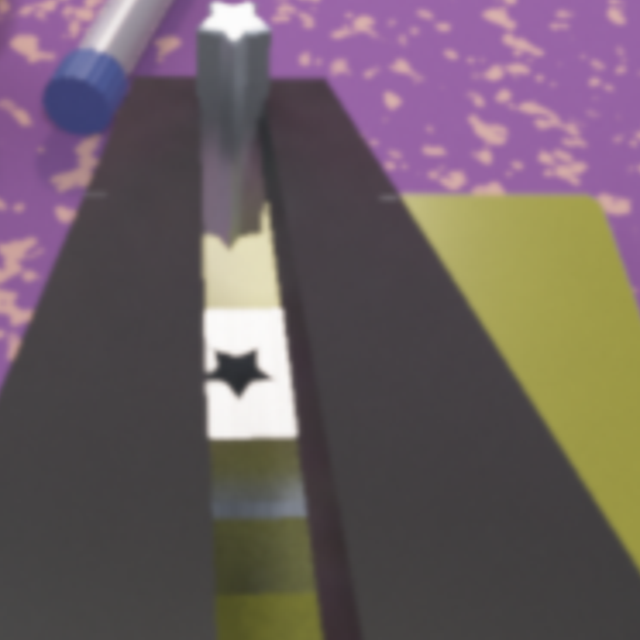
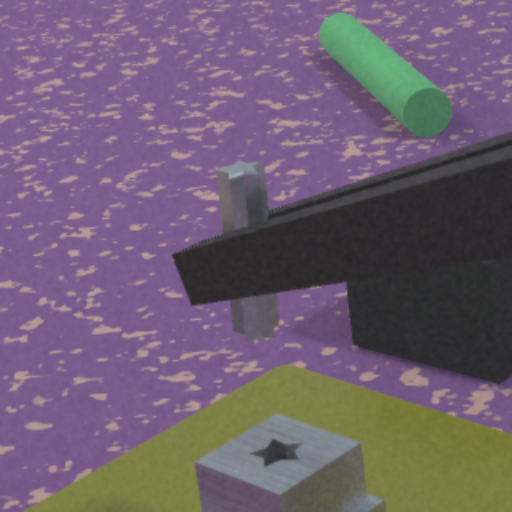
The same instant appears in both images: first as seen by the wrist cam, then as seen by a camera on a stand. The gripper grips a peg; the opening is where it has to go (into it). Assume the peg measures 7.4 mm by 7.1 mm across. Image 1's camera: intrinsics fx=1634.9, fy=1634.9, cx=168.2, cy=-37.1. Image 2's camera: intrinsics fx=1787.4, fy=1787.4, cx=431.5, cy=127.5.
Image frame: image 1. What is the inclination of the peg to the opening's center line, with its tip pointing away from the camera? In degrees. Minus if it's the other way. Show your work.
If it were straight, the peg would be seen about 49° from end-on
It's seen about 46° from end-on
Its rear end leans 49 - 46 = 3° toward the camera, so its tip points away from the camera
Answer: +3

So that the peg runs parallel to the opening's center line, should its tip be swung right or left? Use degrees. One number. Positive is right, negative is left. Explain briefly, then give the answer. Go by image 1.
Tip at (228,228)
20 mm back along its center line: (231,85)
If it were straight, that would be at (232,80)
The difference has a component of 0.1 px right
At about 9.82 px/mm, that's 0.1 / 9.82 = 0.0 mm
Its rear end leans asin(0.0 / 20) = 0° that way
Answer: 0

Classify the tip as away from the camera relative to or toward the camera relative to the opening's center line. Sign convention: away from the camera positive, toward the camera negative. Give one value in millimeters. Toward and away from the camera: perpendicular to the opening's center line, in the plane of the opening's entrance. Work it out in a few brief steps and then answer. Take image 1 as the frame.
Image 1: tip at (228,228), opening at (237,370)
Image 2: tip at (257,333), opening at (278,452)
Let g be the gap along the axis, d the offset away from image 1's camera, and s the offset to the right in image 1
s ≈ -1.4 mm
In image 1 it looks 14.9 mm out along the axis: 0.69 g + 0.72 d = 14.9
In image 2 it looks -0.7 mm across the axis (right is positive): -0.62 d + 0.78 s = -0.7
Solving: g = 22.3 mm, d = -0.6 mm
Answer: -0.6

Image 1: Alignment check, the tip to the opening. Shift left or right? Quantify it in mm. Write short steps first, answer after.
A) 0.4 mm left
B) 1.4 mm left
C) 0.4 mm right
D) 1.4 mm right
Tip at (228,228), opening at (237,370)
Gap along the axis ≈ 22.2 mm
Pushed straight in, it lands at (224,374)
Its miss has a component of 12.2 px left
Scale that way ≈ 8.62 px/mm
Offset = 12.2 / 8.62 = 1.4 mm
Answer: D
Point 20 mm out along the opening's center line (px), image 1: (241,240)
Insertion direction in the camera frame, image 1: [0.00, 0.85, 0.53]
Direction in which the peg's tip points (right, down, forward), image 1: [0.00, 0.82, 0.57]
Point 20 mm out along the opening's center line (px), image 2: (263,341)
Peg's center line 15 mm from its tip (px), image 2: (249,247)
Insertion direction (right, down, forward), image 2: [0.09, 0.94, 0.32]
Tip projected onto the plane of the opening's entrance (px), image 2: (274,456)
